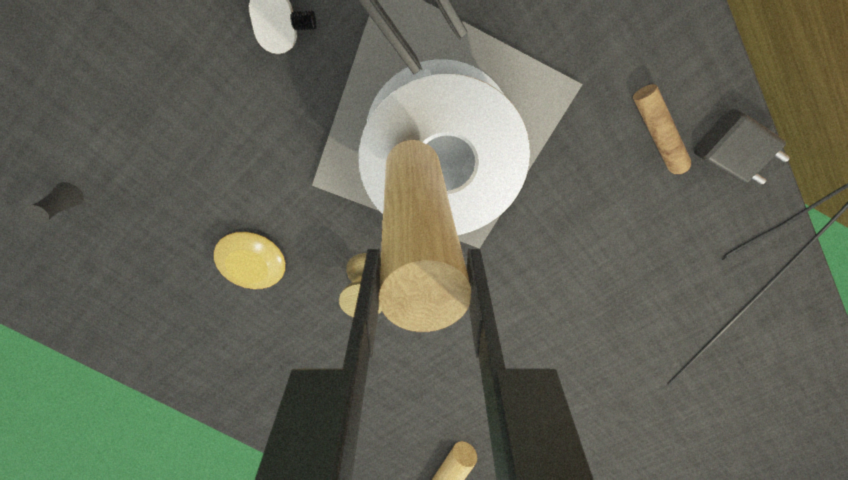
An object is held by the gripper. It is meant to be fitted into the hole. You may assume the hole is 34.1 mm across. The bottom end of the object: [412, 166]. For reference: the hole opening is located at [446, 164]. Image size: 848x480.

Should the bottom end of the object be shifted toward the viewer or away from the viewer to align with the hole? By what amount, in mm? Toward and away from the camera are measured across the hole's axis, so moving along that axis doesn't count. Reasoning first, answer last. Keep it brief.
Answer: Tip at [412, 166], hole at [446, 164]
Gap along the axis ≈ 13.4 mm
Pushed straight in, it lands at [412, 157]
Its miss has a component of 11.2 px toward the viewer
Scale that way ≈ 1.65 px/mm
Offset = 11.2 / 1.65 = 6.8 mm
Answer: Away, 6.8 mm
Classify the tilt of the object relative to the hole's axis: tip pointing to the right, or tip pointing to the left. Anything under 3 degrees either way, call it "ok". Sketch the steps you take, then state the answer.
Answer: Tip at [412, 166]
50 mm back along its center line: [416, 210]
If it were straight, that would be at [413, 210]
The difference has a component of 3.5 px to the right
At about 2.28 px/mm, that's 3.5 / 2.28 = 1.5 mm
Its back end leans asin(1.5 / 50) = 2° that way, so its tip points to the left
Answer: ok
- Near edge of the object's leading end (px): [409, 140]
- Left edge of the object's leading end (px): [385, 169]
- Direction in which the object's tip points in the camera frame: [-0.06, -0.54, 0.84]
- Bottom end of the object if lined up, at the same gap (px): [447, 174]
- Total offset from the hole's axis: 19.8 mm
